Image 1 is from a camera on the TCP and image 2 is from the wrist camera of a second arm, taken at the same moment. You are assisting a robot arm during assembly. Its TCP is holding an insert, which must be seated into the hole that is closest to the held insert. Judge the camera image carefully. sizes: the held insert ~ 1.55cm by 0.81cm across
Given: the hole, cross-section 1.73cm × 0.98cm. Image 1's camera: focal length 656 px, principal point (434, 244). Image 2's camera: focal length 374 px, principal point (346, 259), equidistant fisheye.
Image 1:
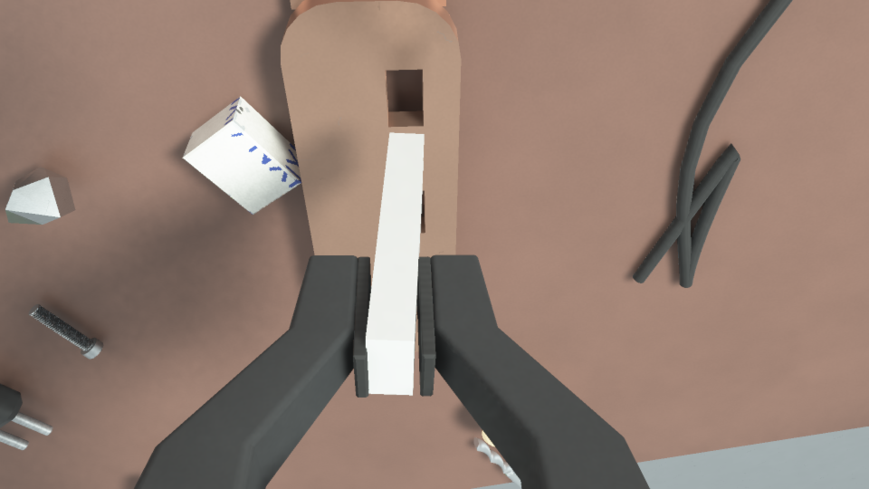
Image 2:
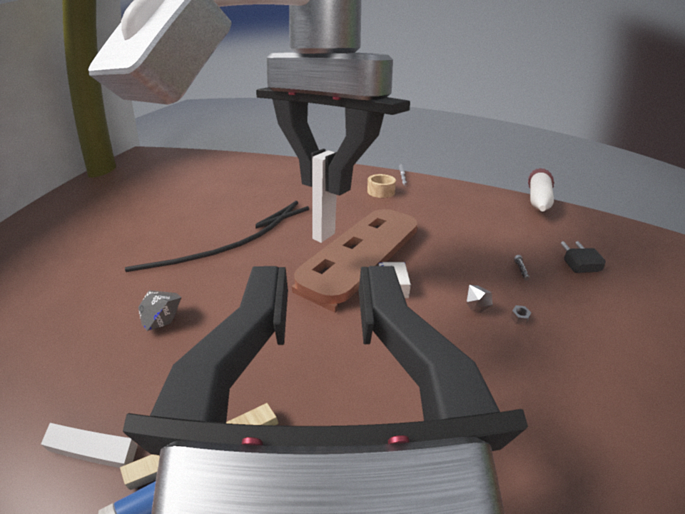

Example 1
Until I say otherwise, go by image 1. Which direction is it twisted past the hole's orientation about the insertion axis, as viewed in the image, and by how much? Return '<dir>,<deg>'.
clockwise,2

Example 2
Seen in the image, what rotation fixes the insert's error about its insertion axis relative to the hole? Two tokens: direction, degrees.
anticlockwise 2

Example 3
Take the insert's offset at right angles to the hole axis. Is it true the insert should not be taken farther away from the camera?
Yes

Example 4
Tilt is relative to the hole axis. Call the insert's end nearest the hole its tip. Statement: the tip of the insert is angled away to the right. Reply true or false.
true
